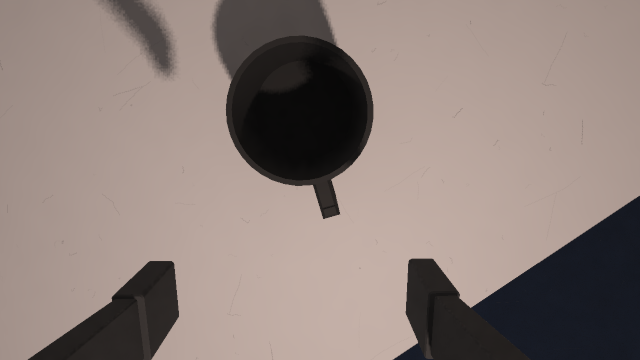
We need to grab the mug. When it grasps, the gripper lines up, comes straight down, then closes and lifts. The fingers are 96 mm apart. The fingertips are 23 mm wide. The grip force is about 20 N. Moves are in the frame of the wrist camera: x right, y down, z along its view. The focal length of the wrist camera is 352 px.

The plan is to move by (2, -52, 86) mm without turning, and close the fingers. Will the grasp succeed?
Yes.
